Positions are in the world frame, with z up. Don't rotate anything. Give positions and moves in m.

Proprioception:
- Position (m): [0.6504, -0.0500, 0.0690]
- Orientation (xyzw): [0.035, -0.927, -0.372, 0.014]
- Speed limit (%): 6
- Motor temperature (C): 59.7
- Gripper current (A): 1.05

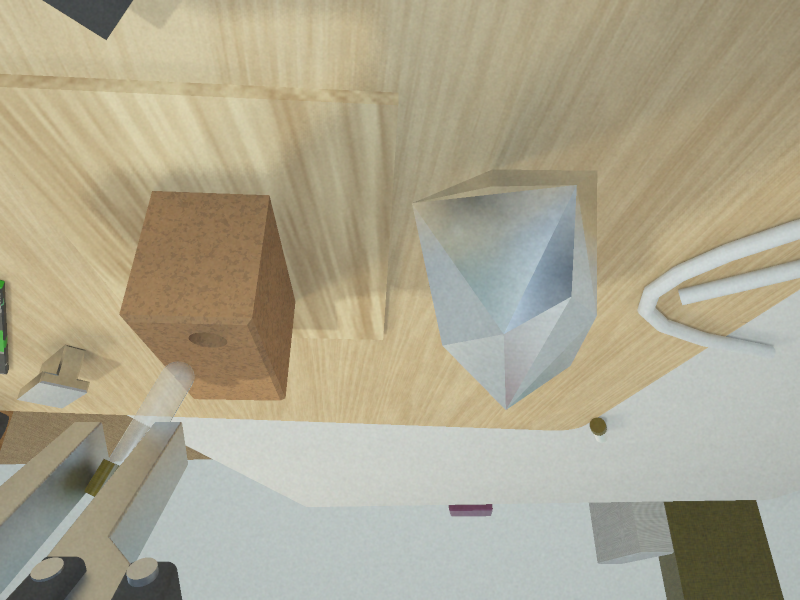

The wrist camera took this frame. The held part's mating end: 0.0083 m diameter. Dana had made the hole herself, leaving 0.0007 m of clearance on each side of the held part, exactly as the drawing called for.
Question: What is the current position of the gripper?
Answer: [0.6504, -0.0500, 0.0690]

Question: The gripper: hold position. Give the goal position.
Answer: [0.6504, -0.0500, 0.0690]

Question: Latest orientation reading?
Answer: [0.035, -0.927, -0.372, 0.014]

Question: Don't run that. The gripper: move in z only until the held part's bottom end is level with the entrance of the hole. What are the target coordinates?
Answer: [0.6504, -0.0500, 0.0643]
